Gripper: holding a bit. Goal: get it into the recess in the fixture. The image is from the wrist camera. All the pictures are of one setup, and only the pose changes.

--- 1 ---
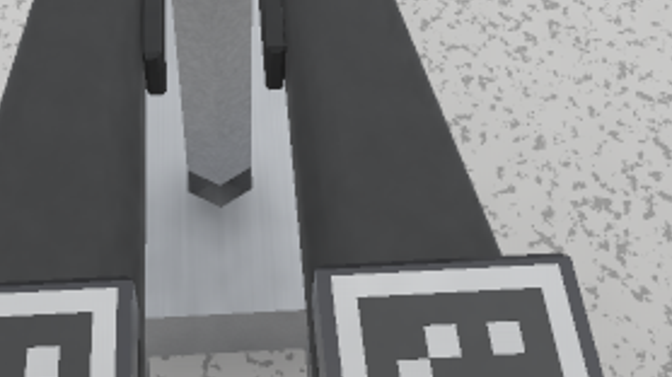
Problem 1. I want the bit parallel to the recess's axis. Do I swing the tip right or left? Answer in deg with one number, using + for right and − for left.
0
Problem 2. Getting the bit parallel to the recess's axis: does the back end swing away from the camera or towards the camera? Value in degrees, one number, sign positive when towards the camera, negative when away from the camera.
0
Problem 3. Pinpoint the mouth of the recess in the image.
[219, 172]

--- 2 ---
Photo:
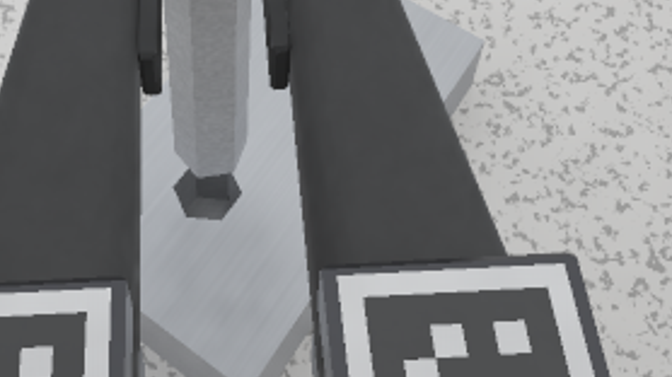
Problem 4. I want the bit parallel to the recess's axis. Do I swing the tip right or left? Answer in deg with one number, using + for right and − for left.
1
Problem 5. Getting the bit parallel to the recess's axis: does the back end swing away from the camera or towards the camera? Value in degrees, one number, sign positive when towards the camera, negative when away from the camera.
-1
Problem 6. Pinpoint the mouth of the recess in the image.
[207, 190]

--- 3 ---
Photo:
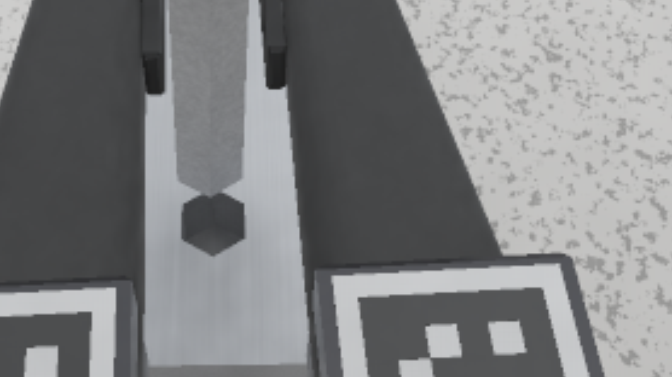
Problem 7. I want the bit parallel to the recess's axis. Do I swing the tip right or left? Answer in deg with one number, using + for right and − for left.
1
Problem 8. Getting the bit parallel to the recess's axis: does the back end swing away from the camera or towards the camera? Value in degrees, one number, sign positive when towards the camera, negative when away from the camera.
2
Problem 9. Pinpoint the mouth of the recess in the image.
[213, 221]

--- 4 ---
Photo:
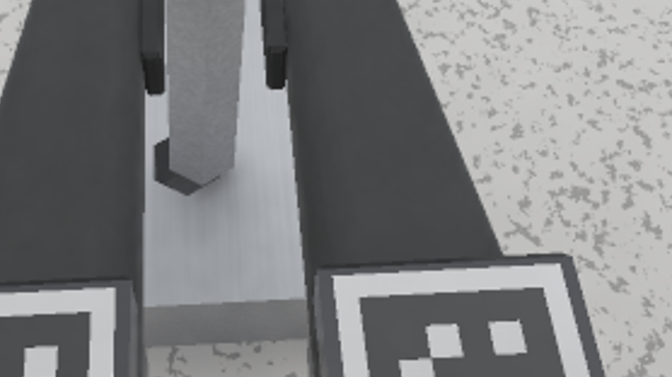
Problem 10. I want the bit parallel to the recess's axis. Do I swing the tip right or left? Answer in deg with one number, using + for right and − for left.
3
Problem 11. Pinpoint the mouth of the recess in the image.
[186, 160]

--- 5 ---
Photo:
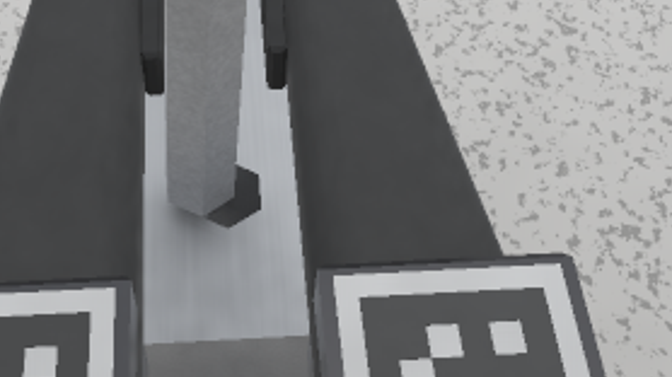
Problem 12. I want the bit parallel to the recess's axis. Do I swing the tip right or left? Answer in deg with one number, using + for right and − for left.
3
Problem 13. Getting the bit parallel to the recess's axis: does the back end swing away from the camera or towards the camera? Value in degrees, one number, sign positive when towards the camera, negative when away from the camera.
0
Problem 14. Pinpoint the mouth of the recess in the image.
[226, 193]

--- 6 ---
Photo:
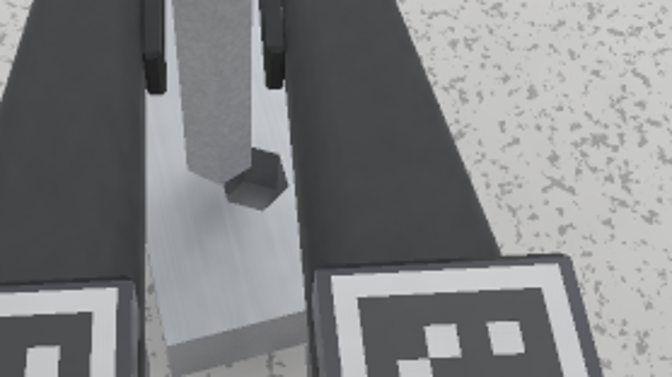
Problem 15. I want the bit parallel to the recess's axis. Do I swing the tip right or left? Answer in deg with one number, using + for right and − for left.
-1
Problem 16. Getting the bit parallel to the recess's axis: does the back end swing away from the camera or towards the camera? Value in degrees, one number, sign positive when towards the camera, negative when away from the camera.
2
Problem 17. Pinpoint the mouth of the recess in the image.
[253, 177]

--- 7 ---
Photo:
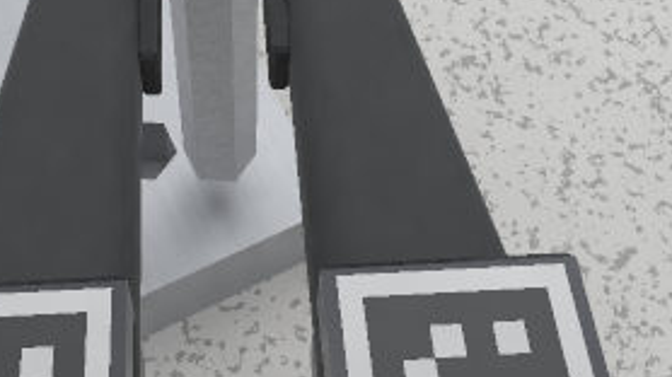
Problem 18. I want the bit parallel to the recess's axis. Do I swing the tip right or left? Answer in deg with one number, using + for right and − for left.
0
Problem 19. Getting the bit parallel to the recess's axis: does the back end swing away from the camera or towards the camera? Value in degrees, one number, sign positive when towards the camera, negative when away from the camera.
0
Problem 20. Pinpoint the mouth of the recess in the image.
[141, 149]

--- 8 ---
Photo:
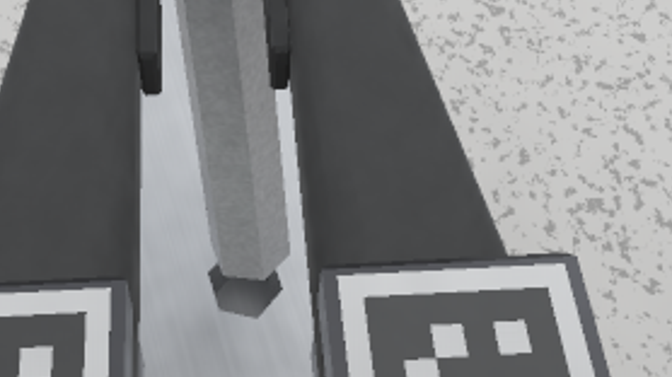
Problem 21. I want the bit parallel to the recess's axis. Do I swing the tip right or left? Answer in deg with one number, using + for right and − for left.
-7
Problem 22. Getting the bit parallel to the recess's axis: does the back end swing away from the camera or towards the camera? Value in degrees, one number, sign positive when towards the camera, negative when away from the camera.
20
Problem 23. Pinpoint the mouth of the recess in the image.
[245, 280]
